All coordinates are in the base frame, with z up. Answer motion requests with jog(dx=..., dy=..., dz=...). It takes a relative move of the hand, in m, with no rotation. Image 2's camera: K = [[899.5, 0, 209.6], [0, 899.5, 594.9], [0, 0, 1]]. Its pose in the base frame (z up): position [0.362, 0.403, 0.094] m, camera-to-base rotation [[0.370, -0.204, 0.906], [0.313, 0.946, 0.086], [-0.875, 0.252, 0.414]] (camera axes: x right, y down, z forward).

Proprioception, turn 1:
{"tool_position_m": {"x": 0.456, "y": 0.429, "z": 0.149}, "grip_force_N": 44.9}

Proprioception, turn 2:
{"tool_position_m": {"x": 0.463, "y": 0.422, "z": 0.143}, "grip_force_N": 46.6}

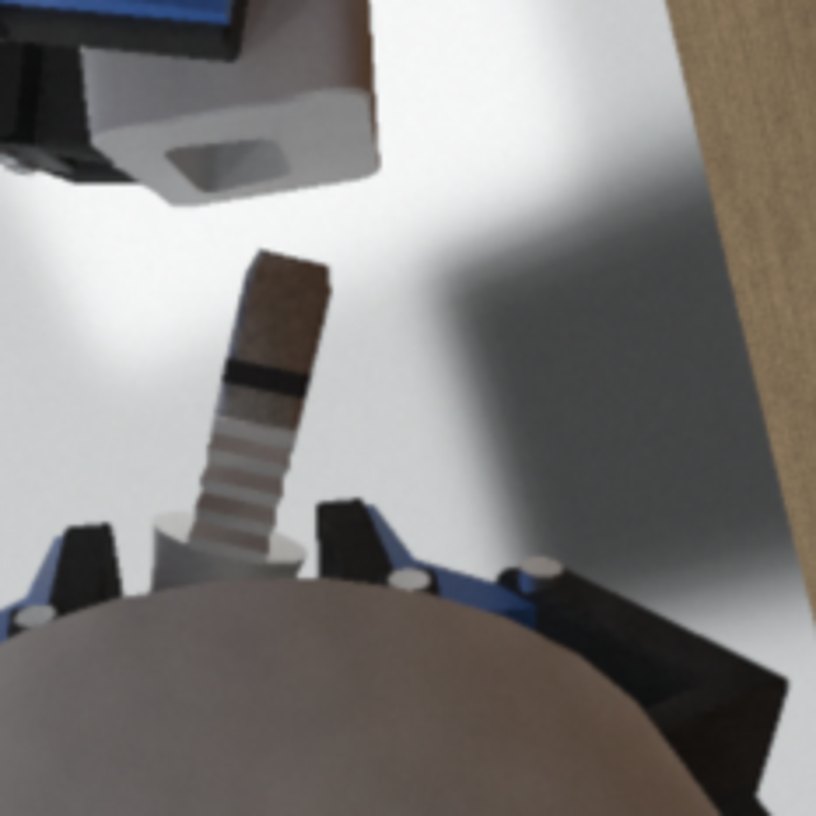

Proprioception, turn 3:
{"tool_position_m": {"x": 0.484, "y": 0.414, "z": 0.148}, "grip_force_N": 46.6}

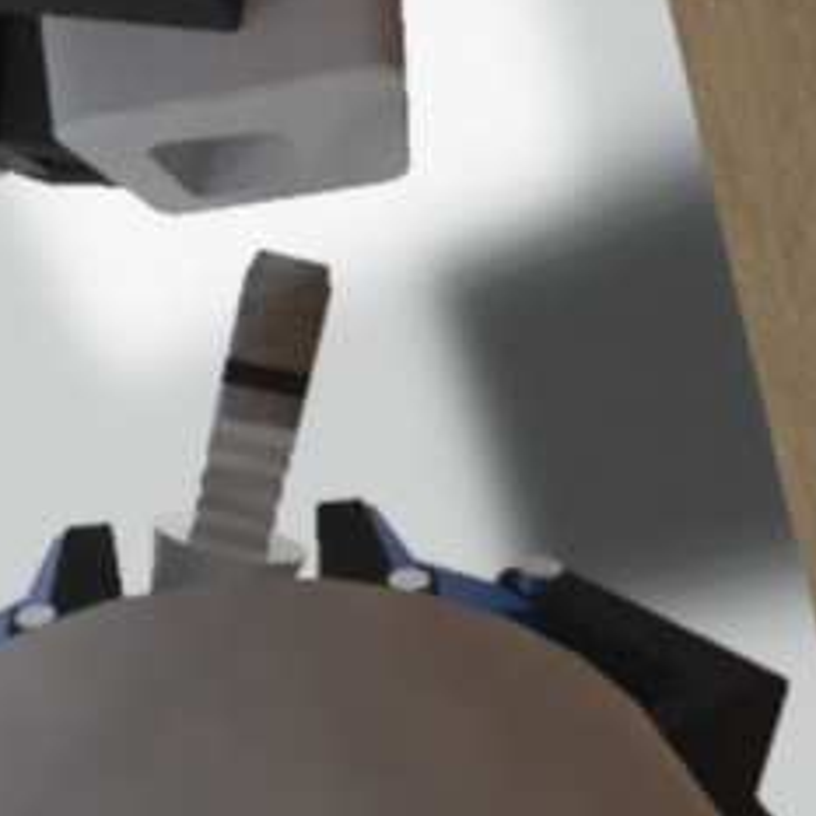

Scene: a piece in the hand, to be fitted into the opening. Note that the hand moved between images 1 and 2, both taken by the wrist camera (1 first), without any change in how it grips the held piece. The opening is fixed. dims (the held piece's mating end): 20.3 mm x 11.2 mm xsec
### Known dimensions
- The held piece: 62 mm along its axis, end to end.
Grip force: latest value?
46.6 N
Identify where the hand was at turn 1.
{"x": 0.456, "y": 0.429, "z": 0.149}
